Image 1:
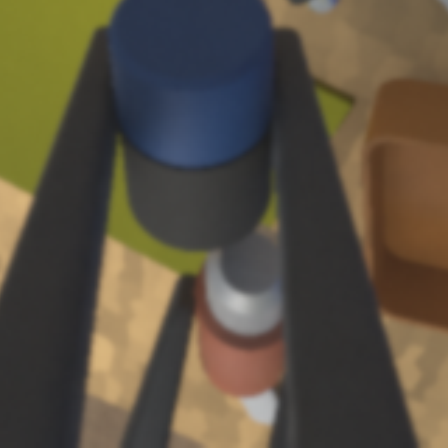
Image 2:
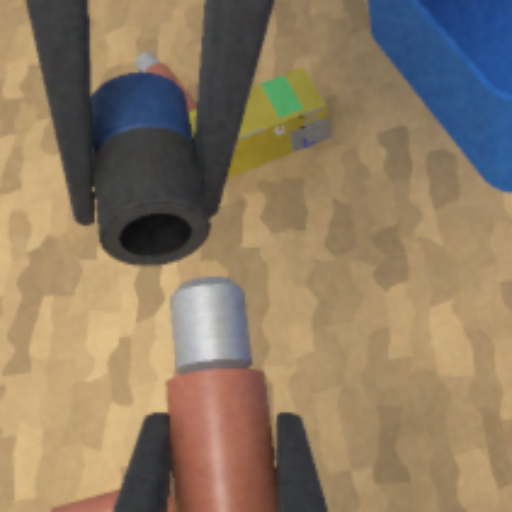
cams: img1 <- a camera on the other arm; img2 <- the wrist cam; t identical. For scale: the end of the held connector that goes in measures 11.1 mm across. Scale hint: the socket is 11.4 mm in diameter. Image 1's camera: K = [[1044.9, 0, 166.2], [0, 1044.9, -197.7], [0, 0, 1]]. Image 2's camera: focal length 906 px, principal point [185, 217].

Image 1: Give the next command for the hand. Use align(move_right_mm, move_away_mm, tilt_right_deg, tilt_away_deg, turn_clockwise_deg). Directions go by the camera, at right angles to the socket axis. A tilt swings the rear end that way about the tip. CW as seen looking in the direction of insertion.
align(-5.9, 2.7, 1, -17, 0)
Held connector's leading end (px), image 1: [250, 262]
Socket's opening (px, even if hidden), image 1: [199, 187]
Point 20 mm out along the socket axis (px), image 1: [204, 282]
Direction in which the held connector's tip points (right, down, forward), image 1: [-0.04, -0.63, -0.77]
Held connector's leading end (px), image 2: [205, 284]
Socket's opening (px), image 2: [155, 235]
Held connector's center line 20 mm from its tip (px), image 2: [219, 421]
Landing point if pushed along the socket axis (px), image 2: [194, 223]
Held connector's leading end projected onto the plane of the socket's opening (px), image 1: [249, 206]

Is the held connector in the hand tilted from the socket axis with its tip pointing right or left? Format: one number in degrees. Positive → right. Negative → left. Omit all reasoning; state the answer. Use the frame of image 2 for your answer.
4.0

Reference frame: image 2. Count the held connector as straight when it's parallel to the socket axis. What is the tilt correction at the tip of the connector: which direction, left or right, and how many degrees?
Left, 4.0°
